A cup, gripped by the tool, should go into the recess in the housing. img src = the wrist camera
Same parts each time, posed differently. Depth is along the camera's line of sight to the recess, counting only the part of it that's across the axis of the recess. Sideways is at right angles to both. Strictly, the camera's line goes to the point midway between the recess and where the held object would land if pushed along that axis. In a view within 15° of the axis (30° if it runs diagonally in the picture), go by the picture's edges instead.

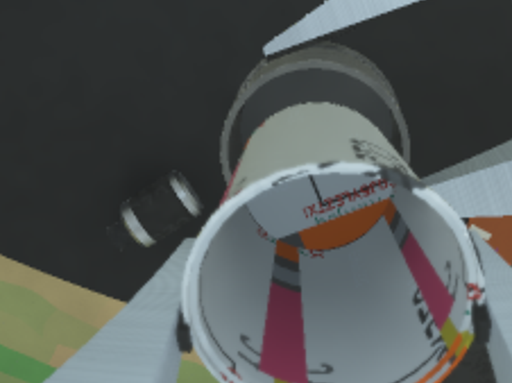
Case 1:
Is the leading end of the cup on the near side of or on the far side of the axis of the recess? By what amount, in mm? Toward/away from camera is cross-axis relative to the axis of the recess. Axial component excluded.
4.7 mm to the far side
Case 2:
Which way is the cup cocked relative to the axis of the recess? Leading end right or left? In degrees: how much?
3 degrees left
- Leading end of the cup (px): x=317, y=179
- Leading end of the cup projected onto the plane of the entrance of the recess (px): x=317, y=168
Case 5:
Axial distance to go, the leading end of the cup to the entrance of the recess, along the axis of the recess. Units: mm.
Can't tell exactly at this size: about 0 to 14 mm. A closer look would settle it.

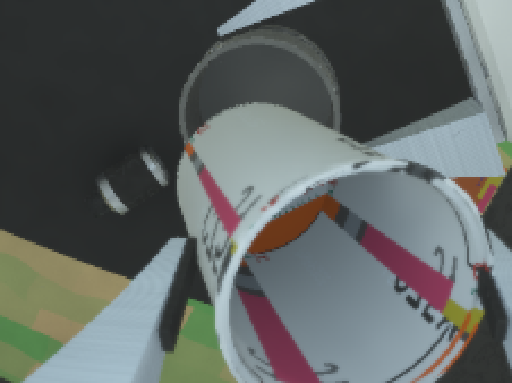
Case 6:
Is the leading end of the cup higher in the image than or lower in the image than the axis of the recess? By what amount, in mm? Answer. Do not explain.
7.8 mm lower
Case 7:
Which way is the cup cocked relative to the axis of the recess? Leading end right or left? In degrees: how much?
19 degrees left
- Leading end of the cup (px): x=255, y=180
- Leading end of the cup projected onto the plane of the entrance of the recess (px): x=265, y=139
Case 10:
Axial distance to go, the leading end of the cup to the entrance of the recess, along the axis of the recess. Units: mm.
Can't tell exactly from nearly end-on: about 29 to 54 mm. A look from the side would settle it.

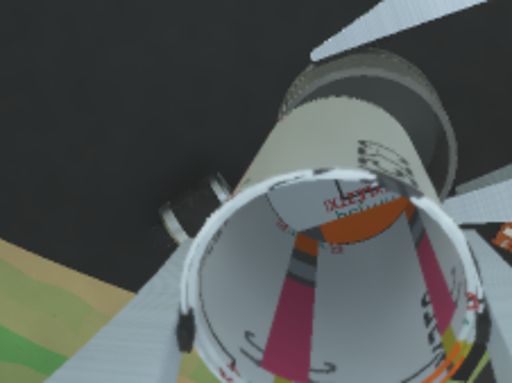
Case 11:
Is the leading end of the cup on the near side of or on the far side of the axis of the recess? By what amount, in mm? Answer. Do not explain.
0.2 mm to the far side
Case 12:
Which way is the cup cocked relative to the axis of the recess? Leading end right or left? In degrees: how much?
0 degrees
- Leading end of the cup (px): x=338, y=173
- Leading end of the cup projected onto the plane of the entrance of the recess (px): x=339, y=161
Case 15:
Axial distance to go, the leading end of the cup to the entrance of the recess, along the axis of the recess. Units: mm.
Can't tell exactly at this size: about 0 to 16 mm. A closer look would settle it.

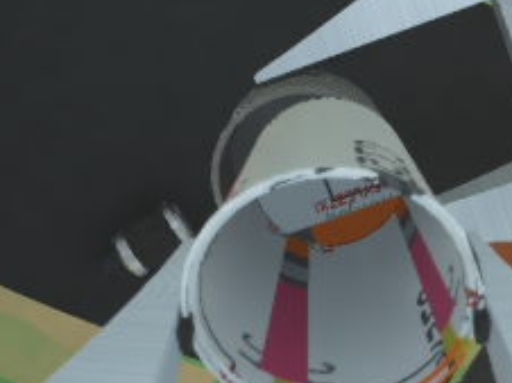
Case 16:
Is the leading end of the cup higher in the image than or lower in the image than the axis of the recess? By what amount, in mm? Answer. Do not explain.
4.6 mm higher
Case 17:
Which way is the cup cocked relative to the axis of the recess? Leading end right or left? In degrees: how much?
0 degrees
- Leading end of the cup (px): x=328, y=174
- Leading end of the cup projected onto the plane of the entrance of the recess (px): x=328, y=166
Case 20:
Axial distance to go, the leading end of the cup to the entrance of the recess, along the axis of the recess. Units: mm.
Can't tell exactly from nearly end-on: about 0 to 15 mm. A look from the side would settle it.

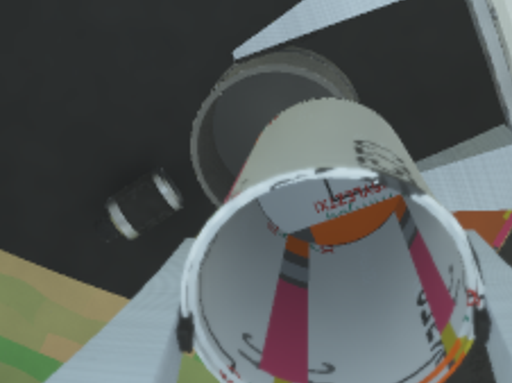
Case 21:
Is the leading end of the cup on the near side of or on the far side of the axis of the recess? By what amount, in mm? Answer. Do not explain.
2.5 mm to the near side
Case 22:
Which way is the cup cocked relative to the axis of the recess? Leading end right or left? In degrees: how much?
0 degrees
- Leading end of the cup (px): x=328, y=174
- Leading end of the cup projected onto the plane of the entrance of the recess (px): x=327, y=150
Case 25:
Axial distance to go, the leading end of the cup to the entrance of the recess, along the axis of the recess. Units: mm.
Can't tell exactly at this size: about 7 to 31 mm. A closer look would settle it.

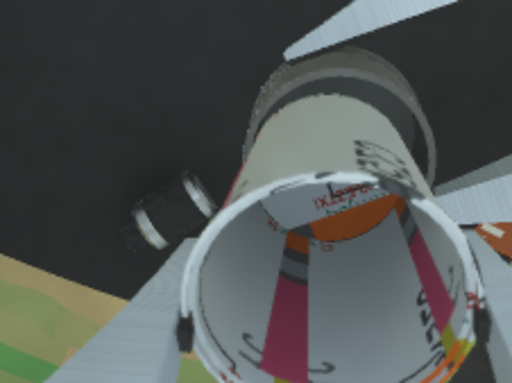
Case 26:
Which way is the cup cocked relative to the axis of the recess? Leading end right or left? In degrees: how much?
0 degrees
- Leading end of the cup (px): x=328, y=171
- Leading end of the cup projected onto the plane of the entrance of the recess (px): x=328, y=164
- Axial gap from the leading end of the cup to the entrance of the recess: 6.2 mm

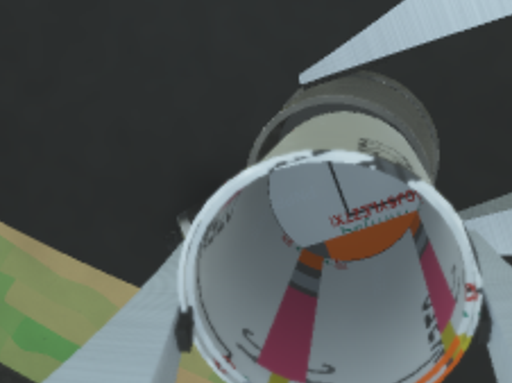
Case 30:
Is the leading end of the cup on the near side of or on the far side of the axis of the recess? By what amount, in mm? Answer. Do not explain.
4.2 mm to the near side
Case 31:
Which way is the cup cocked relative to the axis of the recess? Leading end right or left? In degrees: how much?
4 degrees left
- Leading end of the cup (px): x=344, y=189
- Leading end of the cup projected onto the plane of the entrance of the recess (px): x=348, y=180
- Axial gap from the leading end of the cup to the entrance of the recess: 8.6 mm

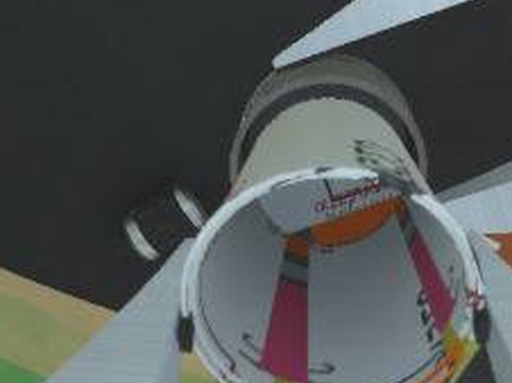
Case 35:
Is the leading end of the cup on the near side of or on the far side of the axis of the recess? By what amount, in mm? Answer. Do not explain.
0.0 mm
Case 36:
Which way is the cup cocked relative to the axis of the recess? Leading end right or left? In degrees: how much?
0 degrees
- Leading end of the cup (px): x=328, y=174
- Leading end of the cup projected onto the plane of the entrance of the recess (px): x=328, y=173
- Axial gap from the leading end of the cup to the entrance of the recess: 1.4 mm
